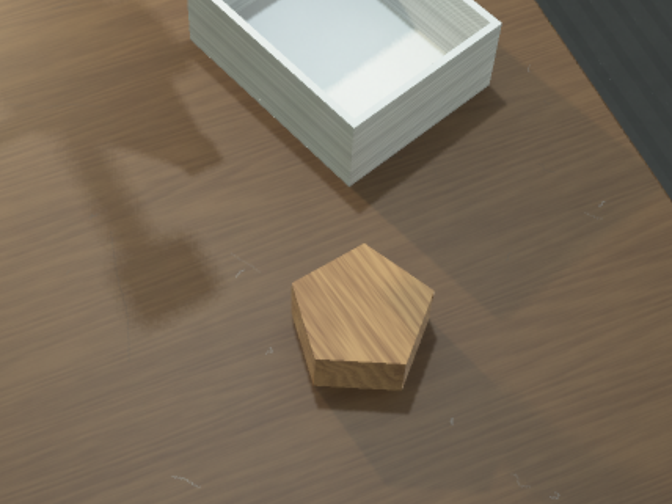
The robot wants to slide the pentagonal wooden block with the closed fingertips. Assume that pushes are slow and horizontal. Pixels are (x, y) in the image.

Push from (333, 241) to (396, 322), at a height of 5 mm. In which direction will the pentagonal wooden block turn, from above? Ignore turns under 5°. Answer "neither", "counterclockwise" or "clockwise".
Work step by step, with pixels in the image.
In the image, it goes mostly down.
The center of mass is at (360, 321). Projected to the push's height, it's at (359, 330).
The push's line passes right of the center of mass.
Pushing down, right of the center of mass, turns it clockwise.
Answer: clockwise
